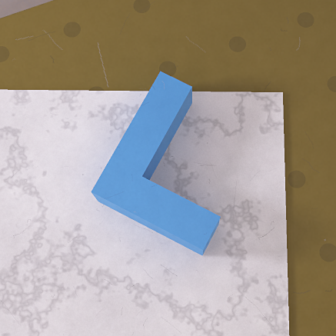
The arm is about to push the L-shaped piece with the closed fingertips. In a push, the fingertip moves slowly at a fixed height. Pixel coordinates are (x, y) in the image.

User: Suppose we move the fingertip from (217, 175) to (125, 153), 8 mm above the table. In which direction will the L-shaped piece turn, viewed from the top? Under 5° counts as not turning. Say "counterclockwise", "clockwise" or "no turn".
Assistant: counterclockwise
